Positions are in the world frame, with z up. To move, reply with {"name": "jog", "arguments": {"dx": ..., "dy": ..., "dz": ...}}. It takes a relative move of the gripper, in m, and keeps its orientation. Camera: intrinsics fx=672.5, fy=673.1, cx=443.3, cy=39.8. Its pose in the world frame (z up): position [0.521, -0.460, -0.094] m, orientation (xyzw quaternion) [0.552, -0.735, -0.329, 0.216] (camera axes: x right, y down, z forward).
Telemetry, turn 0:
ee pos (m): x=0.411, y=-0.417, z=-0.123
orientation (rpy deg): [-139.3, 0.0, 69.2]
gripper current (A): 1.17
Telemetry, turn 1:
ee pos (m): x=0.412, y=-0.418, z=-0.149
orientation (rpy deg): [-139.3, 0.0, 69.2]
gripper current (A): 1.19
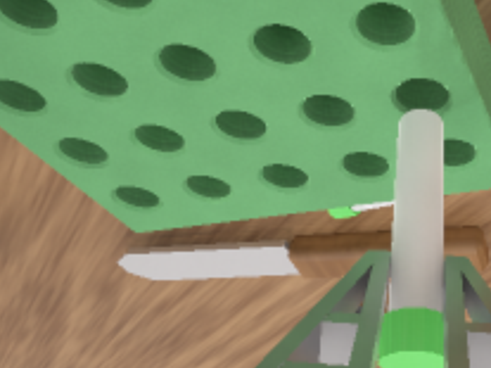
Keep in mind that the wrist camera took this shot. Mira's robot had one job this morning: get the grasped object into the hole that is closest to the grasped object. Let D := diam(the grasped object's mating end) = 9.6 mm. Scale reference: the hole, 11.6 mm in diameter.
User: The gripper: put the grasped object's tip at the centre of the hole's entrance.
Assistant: {"name": "jog", "arguments": {"dx": 0.004, "dy": -0.001, "dz": -0.003}}
